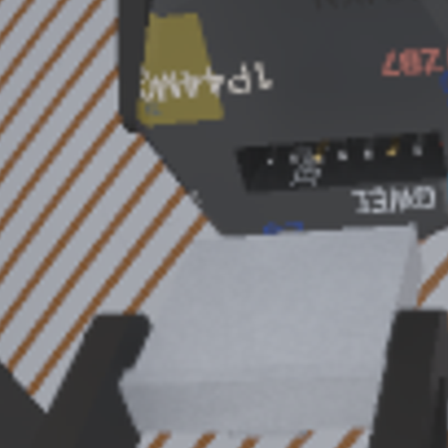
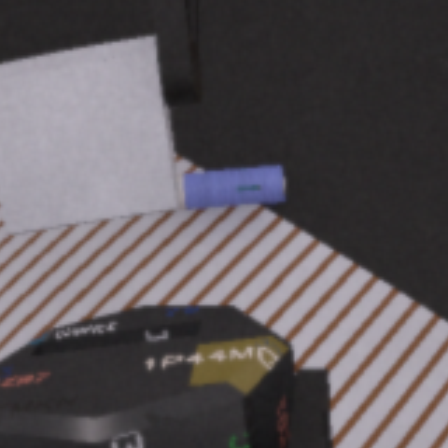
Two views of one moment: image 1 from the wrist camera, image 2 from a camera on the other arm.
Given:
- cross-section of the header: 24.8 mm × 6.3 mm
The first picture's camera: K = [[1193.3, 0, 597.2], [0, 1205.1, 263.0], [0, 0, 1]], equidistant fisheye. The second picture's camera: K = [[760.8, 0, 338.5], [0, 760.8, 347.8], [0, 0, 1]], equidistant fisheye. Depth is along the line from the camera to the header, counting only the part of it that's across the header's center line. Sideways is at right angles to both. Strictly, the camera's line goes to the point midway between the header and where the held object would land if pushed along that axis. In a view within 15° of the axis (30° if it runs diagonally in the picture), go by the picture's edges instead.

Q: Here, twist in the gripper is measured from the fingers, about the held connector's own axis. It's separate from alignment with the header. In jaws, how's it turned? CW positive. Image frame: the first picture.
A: -2.7°
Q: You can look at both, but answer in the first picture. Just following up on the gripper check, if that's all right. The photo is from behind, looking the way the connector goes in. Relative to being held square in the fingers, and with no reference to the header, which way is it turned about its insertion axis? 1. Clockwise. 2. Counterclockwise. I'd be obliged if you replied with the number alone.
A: 2
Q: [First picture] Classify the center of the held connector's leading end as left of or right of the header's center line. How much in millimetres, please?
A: 0.0 mm
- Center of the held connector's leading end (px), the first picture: (307, 252)
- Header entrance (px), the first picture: (340, 163)
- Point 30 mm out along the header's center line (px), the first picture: (280, 331)
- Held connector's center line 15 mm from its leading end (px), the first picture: (275, 347)
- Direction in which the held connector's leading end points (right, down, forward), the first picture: [0.01, -0.59, 0.81]
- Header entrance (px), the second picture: (115, 338)
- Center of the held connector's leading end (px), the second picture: (93, 219)
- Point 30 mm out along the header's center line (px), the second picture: (78, 127)
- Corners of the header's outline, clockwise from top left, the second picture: (40, 341), (201, 320), (198, 335), (29, 356)
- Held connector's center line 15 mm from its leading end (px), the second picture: (76, 110)
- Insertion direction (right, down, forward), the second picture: [0.09, 0.93, 0.37]
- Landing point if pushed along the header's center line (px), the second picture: (115, 338)
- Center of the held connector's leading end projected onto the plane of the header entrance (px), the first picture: (339, 163)
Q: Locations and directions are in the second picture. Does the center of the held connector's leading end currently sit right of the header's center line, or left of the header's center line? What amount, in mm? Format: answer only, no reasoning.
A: 0.1 mm right
